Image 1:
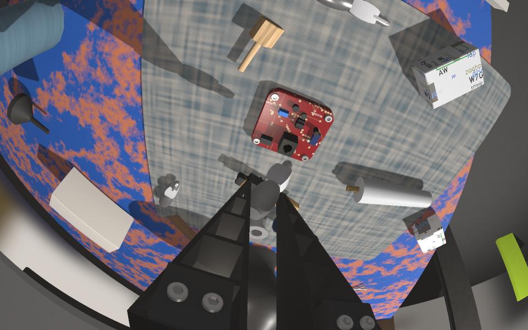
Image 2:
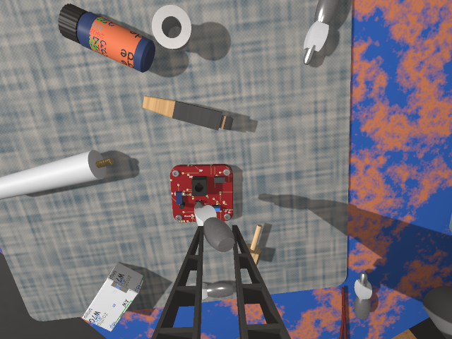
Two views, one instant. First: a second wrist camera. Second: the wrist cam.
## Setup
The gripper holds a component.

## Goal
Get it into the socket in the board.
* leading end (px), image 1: (289, 162)
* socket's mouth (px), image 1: (287, 148)
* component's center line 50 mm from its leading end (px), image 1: (256, 207)
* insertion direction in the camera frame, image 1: [0.11, -0.64, 0.76]
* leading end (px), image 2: (197, 205)
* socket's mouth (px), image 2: (199, 188)
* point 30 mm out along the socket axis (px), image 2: (196, 202)
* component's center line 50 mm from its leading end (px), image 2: (222, 240)
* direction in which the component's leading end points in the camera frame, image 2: [-0.37, -0.25, 0.89]
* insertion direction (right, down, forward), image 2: [-0.02, -0.27, 0.96]
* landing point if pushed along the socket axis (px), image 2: (199, 193)
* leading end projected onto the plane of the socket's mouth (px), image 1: (289, 143)
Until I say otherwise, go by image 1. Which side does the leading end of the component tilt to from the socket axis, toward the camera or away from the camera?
away
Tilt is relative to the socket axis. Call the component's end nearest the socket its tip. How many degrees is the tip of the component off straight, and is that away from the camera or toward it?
8°, away from the camera
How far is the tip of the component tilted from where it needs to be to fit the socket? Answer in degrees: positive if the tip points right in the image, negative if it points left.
+19°
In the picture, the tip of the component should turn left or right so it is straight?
left
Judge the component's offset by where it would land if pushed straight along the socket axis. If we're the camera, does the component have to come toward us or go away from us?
away from us
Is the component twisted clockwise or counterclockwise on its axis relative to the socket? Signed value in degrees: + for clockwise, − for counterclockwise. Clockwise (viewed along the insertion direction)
-10
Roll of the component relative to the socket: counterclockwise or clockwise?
counterclockwise
